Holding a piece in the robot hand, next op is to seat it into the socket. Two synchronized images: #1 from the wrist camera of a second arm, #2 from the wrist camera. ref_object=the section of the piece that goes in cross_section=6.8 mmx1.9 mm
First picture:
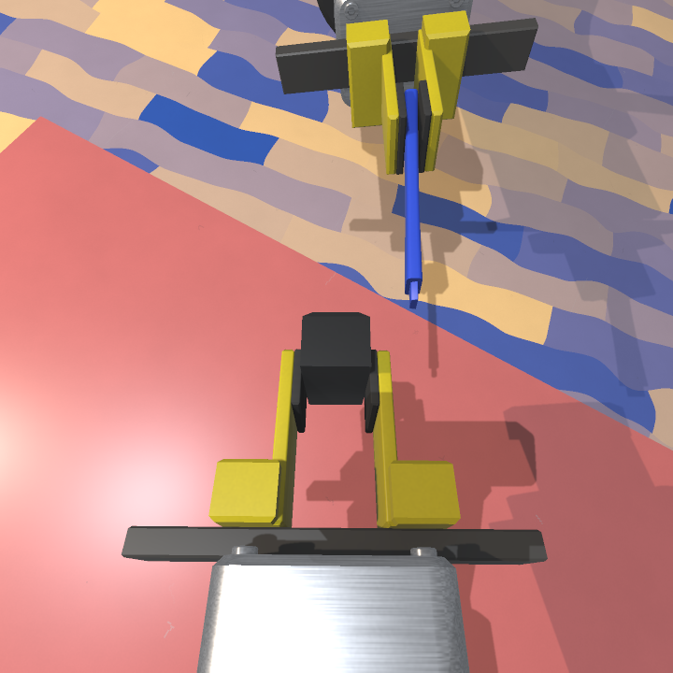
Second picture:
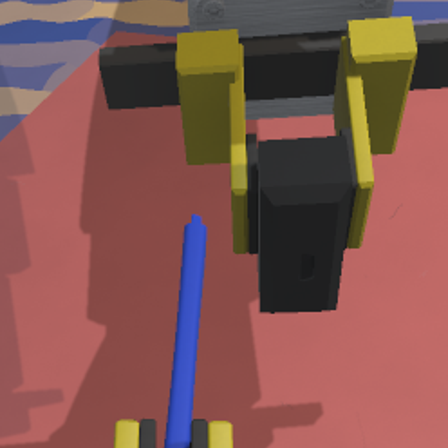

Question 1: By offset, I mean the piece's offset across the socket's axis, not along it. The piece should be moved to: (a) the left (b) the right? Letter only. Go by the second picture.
b

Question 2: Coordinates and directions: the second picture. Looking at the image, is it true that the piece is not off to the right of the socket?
Yes

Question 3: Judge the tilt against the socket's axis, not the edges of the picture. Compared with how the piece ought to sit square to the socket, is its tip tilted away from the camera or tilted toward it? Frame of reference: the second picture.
Away from the camera

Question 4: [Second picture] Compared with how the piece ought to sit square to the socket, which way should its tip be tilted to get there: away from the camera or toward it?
Toward it

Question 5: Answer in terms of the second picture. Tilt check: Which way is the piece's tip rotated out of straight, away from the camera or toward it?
The tip is rotated 5° away from the camera.

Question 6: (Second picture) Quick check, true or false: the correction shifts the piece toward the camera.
False

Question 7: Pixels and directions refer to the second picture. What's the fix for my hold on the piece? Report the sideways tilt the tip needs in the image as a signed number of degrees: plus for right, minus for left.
-2°

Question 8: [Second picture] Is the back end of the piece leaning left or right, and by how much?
Left, 2°

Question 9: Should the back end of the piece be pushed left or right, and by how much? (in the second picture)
Right, 2°
